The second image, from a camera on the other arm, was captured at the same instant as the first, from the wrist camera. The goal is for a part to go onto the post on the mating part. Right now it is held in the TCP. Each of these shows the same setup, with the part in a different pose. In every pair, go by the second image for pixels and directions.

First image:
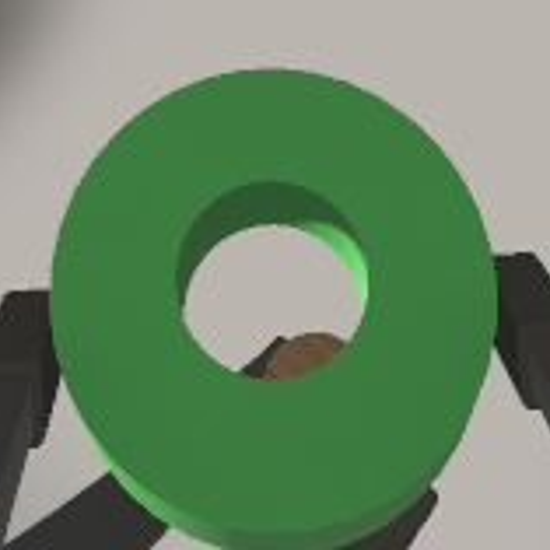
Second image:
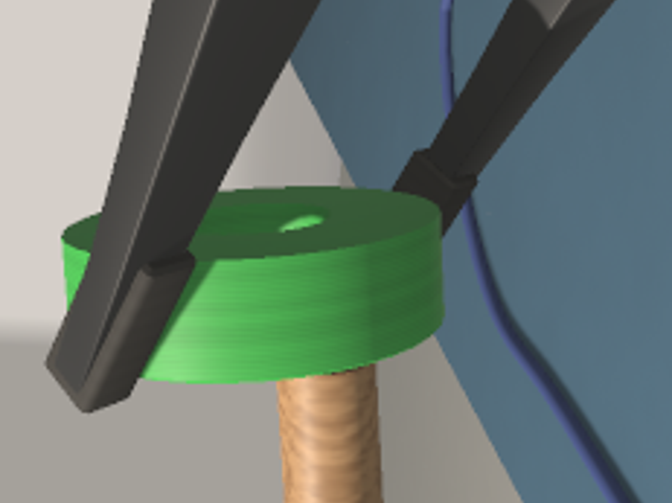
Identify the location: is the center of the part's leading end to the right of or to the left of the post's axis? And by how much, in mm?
Left, 7 mm
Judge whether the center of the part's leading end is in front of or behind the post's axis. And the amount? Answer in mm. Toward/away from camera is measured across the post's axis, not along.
Behind, 1 mm
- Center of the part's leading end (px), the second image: (258, 322)
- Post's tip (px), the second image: (325, 358)
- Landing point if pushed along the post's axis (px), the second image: (260, 359)

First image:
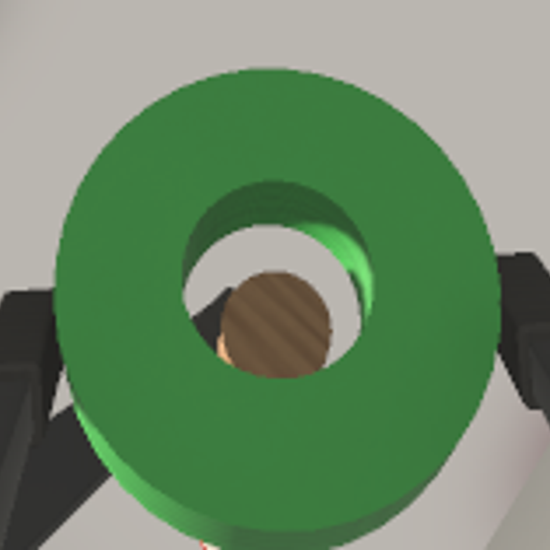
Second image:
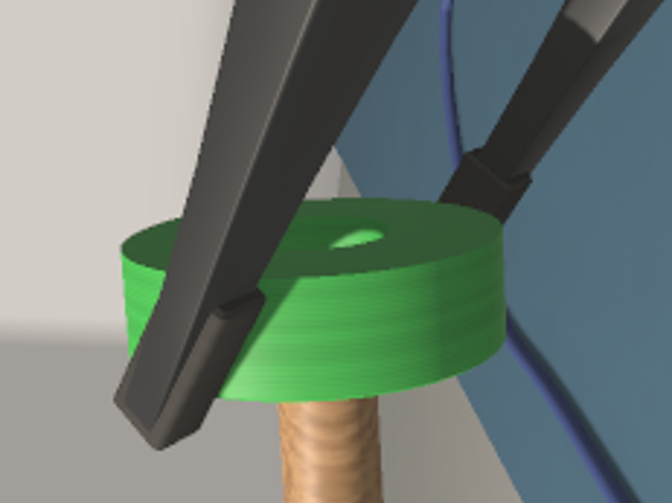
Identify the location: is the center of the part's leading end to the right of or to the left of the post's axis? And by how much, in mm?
Left, 1 mm
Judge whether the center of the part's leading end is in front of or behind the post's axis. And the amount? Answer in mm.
0 mm
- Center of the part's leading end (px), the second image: (317, 337)
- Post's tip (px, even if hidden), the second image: (325, 358)
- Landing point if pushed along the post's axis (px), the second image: (318, 360)
